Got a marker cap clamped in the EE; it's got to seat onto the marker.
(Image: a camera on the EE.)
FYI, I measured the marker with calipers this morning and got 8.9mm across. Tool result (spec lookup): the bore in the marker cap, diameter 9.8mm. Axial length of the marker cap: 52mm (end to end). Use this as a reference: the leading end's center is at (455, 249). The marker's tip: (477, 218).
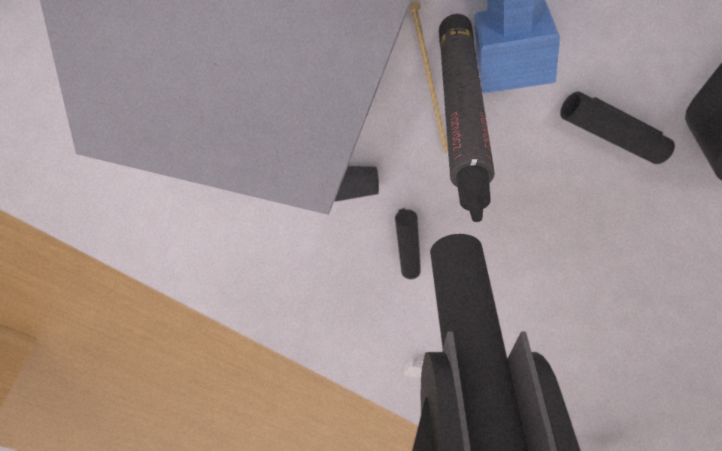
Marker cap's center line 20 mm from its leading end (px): (468, 323)
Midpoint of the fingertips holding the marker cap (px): (474, 360)
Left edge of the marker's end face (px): (471, 219)
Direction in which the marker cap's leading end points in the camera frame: [0.00, -0.74, 0.67]
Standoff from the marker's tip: 11.4 mm
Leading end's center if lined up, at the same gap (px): (481, 254)
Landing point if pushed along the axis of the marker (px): (453, 213)
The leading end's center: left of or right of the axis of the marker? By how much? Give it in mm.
5.9 mm left
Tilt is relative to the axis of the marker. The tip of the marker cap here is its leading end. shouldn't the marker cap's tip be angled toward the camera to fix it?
yes
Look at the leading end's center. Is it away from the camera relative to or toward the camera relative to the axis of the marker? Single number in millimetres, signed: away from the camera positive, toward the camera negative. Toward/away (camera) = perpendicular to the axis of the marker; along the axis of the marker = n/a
-3.0
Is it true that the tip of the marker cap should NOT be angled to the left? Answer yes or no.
yes
